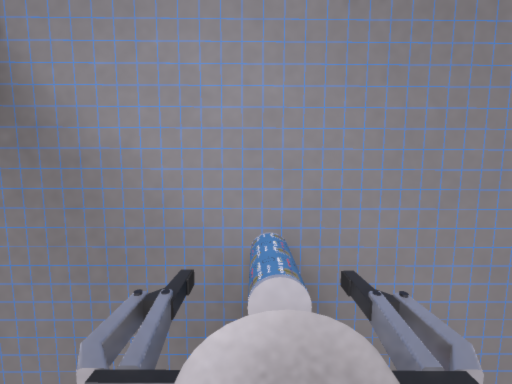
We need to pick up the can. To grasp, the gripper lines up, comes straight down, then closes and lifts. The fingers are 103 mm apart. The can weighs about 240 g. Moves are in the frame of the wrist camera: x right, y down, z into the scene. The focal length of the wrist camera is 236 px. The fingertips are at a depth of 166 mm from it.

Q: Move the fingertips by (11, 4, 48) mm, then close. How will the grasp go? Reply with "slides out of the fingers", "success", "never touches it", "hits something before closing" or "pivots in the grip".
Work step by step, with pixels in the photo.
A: Open fingertips: (220, 262) and (334, 263)
Their height above the table: 111 mm
Way in: clear.
The fingers overlap it by 23 mm from their tips.
They meet a corner or a slope.
That's too steep for friction to hold.
Answer: slides out of the fingers

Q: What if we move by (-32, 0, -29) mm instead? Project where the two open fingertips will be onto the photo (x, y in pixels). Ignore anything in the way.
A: (126, 295) and (304, 296)

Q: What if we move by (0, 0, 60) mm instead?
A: (210, 254) and (318, 255)

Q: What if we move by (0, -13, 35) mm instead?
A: (205, 246) and (325, 247)

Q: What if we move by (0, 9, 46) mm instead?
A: (207, 268) and (322, 269)

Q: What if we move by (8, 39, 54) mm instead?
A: (218, 298) and (328, 299)

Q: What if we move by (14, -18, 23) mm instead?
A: (219, 243) and (347, 244)

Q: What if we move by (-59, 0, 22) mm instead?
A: (127, 266) and (257, 267)

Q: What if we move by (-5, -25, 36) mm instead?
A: (199, 232) and (319, 233)
